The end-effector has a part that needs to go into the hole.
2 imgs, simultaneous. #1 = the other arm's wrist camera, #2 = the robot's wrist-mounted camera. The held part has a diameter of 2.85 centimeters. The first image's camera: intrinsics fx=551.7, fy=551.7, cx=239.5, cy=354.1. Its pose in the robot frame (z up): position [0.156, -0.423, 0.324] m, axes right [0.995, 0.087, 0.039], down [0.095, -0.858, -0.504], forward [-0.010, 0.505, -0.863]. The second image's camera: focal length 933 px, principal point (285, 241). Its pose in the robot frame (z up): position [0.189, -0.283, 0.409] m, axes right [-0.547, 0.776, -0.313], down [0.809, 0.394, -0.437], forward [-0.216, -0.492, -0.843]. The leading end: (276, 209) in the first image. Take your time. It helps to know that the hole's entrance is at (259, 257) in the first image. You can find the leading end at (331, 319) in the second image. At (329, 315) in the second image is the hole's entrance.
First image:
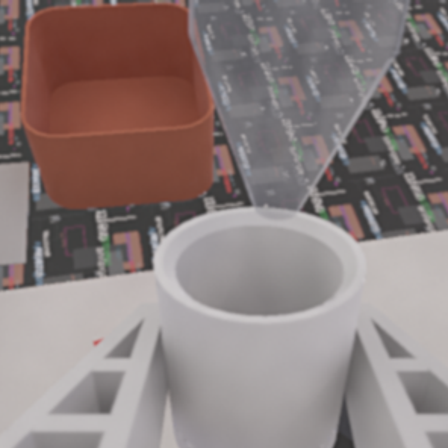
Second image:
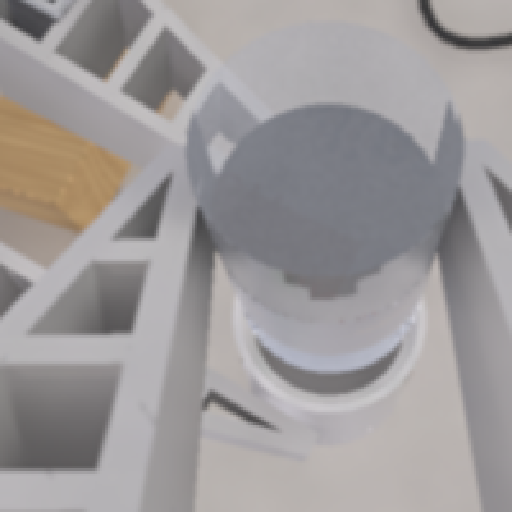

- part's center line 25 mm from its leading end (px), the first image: (293, 43)
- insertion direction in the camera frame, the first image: [0.00, 0.74, 0.67]
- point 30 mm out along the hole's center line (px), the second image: (331, 265)
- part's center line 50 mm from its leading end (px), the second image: (327, 232)
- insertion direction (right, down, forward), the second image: [0.03, 0.35, 0.94]
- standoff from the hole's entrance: 8.2 mm
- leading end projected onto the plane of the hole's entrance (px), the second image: (330, 331)
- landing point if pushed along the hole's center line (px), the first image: (274, 251)
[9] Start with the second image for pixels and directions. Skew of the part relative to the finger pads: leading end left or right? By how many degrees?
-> right, 2°
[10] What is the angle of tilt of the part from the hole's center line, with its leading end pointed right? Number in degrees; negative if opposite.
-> 1
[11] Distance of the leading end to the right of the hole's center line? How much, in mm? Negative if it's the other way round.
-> 0.4
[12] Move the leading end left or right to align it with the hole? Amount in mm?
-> left, 0.4 mm
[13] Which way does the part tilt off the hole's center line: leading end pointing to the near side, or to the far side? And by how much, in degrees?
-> far side, 2°
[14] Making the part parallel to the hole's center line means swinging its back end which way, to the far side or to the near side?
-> far side
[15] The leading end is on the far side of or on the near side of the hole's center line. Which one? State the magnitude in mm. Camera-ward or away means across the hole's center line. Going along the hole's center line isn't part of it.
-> near side, 3.1 mm
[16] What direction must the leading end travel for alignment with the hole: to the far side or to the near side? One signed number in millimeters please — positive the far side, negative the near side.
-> 3.1
